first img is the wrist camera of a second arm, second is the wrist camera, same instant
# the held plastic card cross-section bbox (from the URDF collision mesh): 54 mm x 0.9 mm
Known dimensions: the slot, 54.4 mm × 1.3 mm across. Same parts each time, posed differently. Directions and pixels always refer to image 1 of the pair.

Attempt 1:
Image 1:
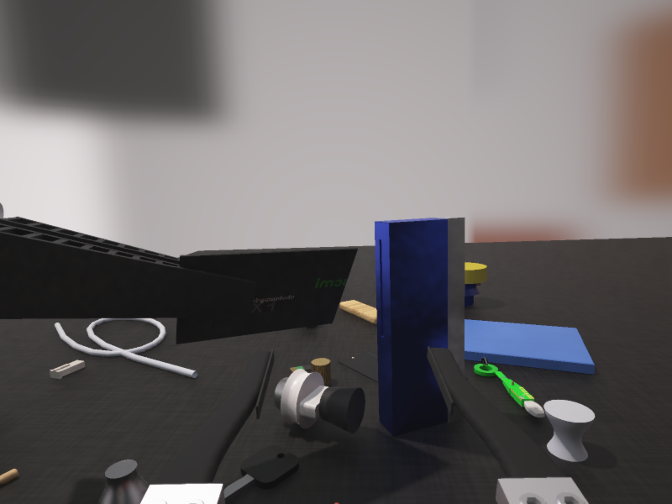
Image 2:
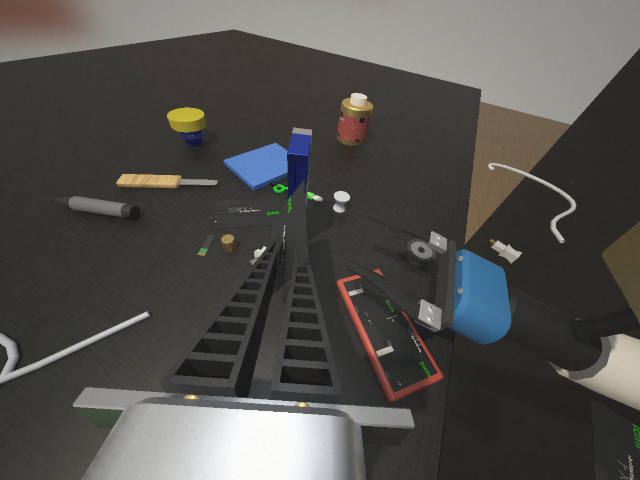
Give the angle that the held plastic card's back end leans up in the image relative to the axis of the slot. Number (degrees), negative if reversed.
1

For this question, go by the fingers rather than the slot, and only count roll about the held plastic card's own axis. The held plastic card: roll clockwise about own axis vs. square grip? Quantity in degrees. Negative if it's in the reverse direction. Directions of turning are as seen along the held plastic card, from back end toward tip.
30

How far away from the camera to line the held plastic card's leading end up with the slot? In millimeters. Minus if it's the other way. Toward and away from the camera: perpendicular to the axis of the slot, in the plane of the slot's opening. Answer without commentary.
-3.7

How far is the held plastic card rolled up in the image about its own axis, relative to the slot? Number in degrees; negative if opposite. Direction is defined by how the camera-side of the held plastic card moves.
-31

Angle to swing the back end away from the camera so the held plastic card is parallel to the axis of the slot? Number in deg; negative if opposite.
7

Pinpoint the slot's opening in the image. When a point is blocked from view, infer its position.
(381, 289)

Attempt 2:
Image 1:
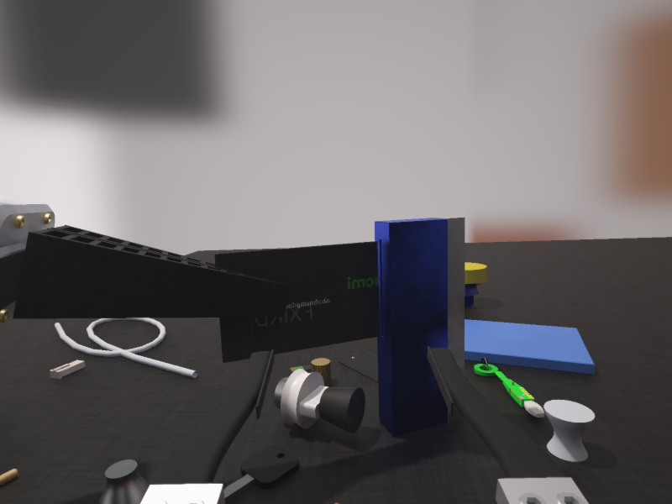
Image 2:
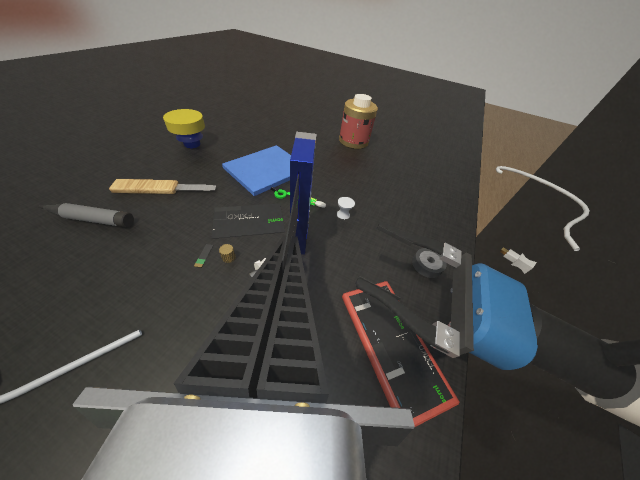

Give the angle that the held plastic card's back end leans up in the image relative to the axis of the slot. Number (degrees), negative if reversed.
0

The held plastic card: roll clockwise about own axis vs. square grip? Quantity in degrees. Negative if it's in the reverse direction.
0

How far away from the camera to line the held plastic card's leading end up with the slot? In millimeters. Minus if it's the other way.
0.0

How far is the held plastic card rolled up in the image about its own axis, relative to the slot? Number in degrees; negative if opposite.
0

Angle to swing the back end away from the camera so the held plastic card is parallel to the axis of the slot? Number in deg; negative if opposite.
0

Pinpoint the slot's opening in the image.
(381, 289)

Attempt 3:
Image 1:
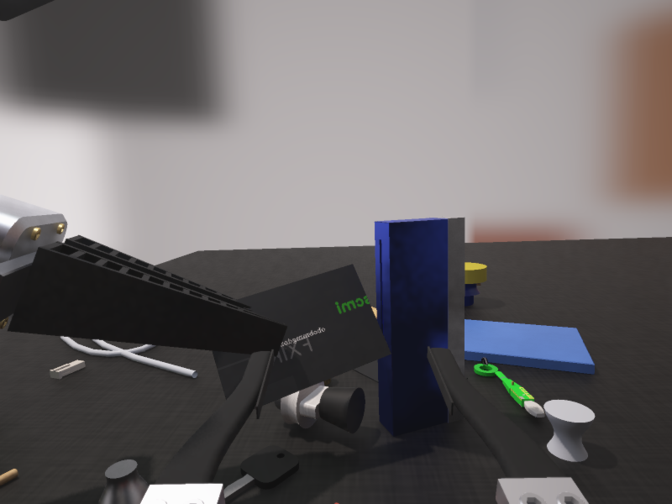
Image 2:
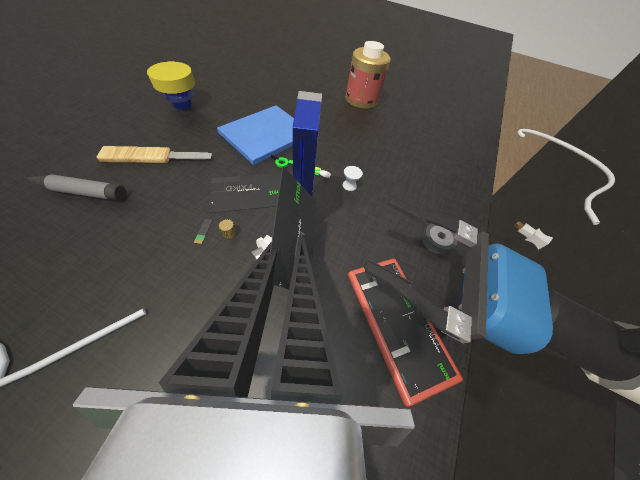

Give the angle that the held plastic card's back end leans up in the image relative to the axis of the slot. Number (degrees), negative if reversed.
-10

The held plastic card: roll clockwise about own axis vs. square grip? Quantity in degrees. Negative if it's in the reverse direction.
-31

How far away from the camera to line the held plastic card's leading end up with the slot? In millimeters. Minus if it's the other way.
-1.7

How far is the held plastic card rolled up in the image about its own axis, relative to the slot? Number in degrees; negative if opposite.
31

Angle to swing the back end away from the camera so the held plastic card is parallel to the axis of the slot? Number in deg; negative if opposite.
-2

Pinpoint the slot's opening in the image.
(381, 289)
